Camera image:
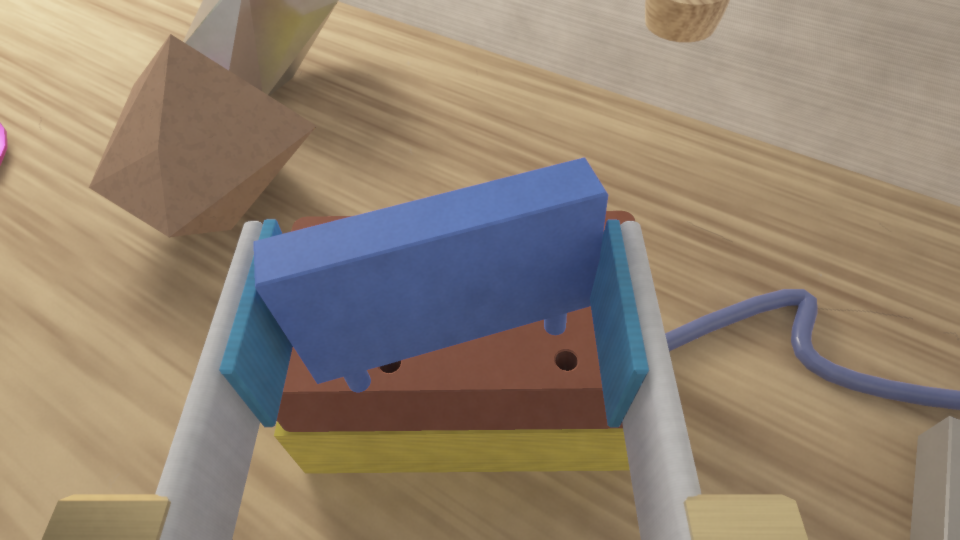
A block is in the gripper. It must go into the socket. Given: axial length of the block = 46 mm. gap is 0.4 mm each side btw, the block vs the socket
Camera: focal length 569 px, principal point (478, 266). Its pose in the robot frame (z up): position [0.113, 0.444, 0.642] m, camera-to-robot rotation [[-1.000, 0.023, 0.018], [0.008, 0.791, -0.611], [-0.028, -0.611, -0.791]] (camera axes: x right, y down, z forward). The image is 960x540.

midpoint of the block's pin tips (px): (459, 354)
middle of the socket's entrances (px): (477, 361)
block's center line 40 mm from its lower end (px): (435, 240)
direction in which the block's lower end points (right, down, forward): [0.08, 0.62, 0.78]
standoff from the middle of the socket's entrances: 17.6 mm
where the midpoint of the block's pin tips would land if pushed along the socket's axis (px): (463, 388)
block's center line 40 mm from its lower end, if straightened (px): (447, 242)
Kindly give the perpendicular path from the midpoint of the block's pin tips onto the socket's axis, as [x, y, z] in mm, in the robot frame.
[-3.8, -7.7, 0.0]
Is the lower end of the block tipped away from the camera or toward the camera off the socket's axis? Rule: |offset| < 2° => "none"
none
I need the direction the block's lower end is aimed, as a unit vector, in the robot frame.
[-0.05, 0.02, -1.00]
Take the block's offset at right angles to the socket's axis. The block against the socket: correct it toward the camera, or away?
away
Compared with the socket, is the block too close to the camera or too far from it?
Too close
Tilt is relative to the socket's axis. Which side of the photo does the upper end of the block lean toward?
The left.
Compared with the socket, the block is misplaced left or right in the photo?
Left
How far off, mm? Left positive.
4.3 mm
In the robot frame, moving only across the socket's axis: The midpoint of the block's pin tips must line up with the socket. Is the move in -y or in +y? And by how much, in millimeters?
-y, 7.7 mm
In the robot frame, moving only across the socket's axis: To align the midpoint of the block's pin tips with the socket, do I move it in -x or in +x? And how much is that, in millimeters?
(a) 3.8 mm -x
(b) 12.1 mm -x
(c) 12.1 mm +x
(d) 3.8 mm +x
a
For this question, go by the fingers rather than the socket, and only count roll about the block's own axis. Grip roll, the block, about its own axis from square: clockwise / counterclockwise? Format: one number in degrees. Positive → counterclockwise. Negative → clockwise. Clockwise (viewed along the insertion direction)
+15.8
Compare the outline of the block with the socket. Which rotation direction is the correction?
Clockwise
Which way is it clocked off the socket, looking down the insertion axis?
Counterclockwise
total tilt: 3.1°
